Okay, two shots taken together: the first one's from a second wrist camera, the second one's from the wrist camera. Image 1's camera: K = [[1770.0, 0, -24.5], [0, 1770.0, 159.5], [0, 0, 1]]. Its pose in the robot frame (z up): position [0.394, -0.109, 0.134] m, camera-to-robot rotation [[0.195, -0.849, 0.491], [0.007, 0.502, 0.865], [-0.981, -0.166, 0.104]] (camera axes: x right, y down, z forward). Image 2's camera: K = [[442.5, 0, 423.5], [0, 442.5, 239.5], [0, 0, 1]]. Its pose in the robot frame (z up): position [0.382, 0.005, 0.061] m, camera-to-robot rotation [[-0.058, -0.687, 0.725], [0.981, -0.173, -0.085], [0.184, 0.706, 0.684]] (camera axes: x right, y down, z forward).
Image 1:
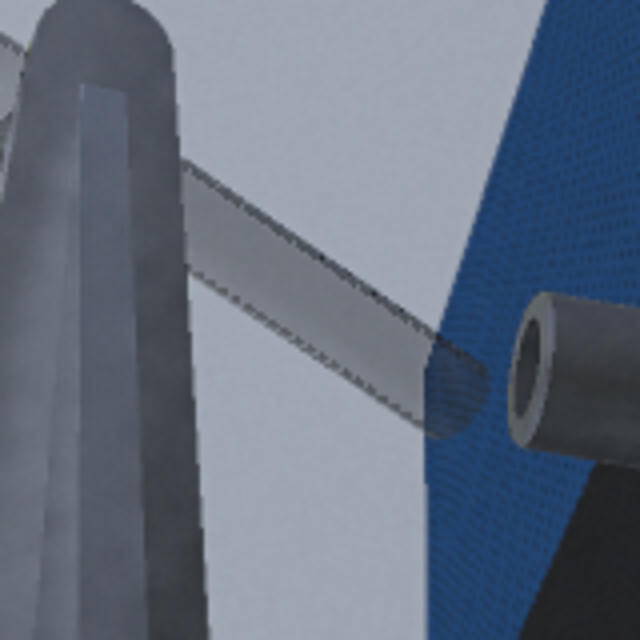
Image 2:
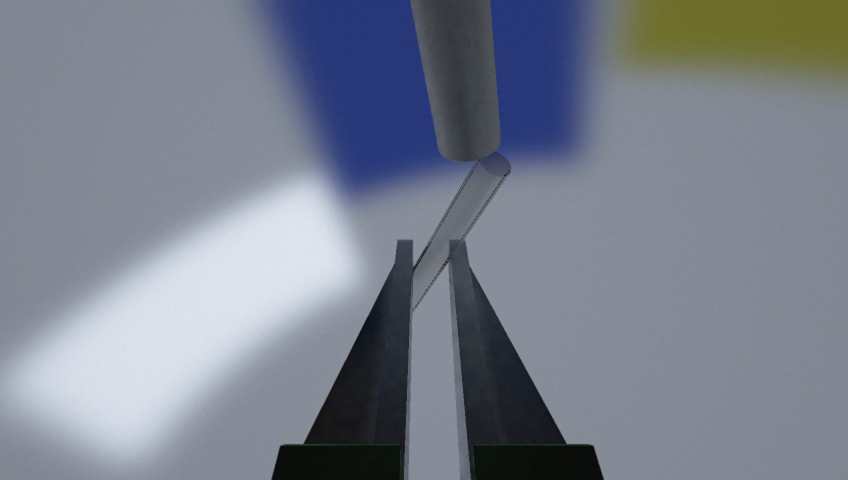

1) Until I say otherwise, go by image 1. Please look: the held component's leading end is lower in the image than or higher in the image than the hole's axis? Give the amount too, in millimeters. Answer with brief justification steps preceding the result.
Tip at [457, 401], hole at [526, 368]
Gap along the axis ≈ 3.9 mm
Pushed straight in, it lands at [511, 410]
Its miss has a component of 44.5 px down in the image
Scale that way ≈ 13.69 px/mm
Offset = 44.5 / 13.69 = 3.3 mm
Final answer: Lower, 3.3 mm

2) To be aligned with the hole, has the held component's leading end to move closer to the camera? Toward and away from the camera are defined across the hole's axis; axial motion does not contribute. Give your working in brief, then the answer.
Image 1: tip at [457, 401], hole at [526, 368]
Image 2: tip at [495, 163], hole at [469, 145]
Let g be the gap along the axis, d the offset away from image 1's camera, and s the offset downward in image 1
s ≈ 3.3 mm
In image 1 it looks 4.5 mm out along the axis: 0.98 g + 0.21 d = 4.5
In image 2 it looks 4.2 mm across the axis (right is positive): 0.88 d + 0.48 s = 4.2
Solving: g = 4.0 mm, d = 3.0 mm
Final answer: Yes

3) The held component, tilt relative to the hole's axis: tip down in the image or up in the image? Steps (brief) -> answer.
Tip at [457, 401]
20 mm back along its center line: [249, 259]
If it were straight, that would be at [190, 353]
The difference has a component of 101.6 px up in the image
At about 13.61 px/mm, that's 101.6 / 13.61 = 7.5 mm
Its rear end leans asin(7.5 / 20) = 22° that way, so its tip points down in the image
Final answer: Down

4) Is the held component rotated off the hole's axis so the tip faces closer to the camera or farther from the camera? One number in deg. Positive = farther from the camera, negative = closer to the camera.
22
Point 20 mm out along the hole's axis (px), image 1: [251, 320]
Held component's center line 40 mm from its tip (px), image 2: [425, 271]
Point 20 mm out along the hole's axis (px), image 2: [480, 224]
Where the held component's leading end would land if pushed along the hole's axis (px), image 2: [493, 145]

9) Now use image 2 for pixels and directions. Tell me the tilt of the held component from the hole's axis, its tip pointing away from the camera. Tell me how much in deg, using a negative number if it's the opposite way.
-10

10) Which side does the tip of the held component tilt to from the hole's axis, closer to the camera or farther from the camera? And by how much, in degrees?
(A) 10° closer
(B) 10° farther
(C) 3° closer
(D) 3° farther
A

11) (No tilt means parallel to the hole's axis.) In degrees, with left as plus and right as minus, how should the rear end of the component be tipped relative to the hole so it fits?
-29°

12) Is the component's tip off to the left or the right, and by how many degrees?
The right, 29°
